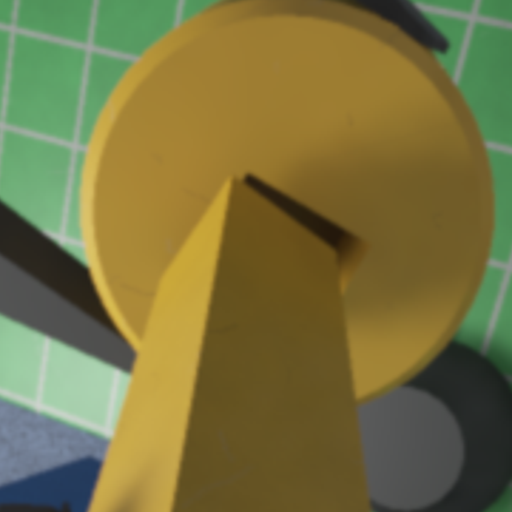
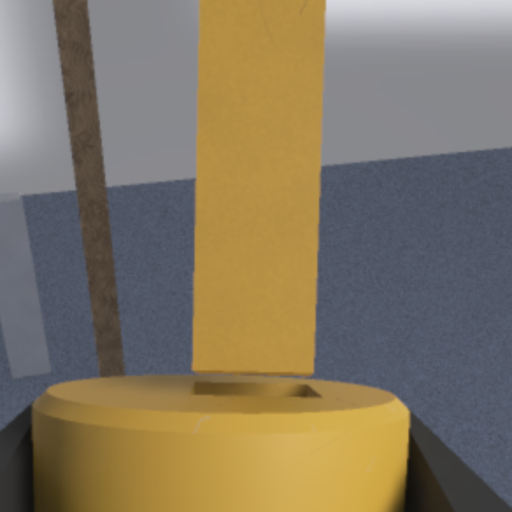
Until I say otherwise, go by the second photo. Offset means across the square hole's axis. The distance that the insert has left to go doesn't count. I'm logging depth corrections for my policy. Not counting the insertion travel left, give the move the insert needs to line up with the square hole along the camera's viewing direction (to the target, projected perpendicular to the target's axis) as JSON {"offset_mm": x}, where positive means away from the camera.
{"offset_mm": 4.7}
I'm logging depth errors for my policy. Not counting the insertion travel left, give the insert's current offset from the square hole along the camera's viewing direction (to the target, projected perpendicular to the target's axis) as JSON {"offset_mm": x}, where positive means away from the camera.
{"offset_mm": -4.7}
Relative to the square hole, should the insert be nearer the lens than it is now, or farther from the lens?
Farther
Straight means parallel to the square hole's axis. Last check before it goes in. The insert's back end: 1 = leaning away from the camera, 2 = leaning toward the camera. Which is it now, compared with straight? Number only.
1
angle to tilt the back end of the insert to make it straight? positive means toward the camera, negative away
+3.1°
